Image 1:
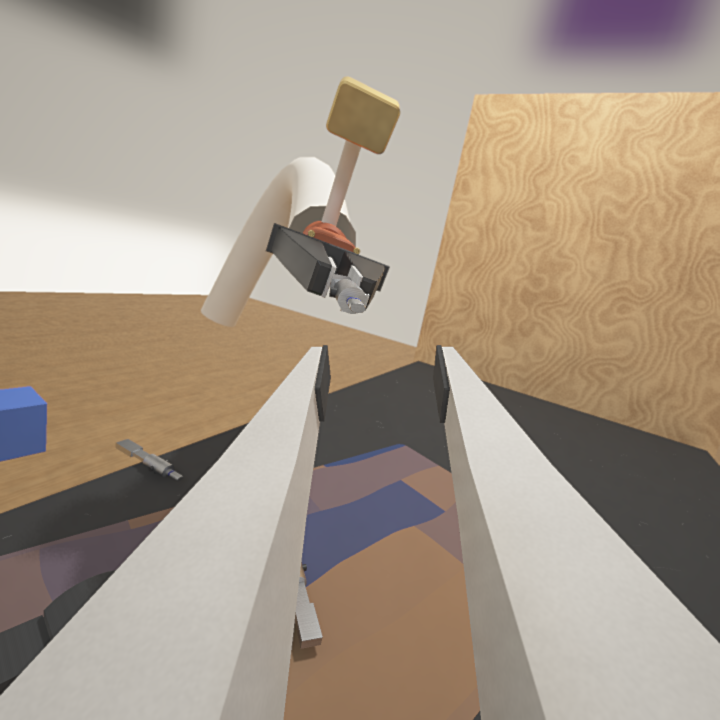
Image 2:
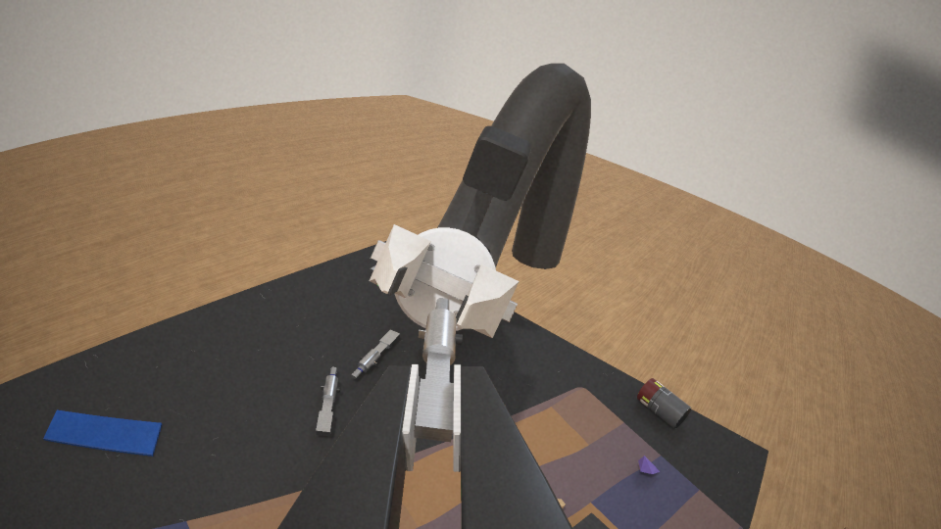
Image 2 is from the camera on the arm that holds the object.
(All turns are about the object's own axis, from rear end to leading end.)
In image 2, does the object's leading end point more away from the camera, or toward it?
away

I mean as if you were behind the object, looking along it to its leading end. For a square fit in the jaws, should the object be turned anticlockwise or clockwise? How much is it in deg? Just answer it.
anticlockwise, 9.0°

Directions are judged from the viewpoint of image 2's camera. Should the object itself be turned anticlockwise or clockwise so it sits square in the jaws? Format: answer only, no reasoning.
anticlockwise

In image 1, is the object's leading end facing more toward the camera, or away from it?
toward
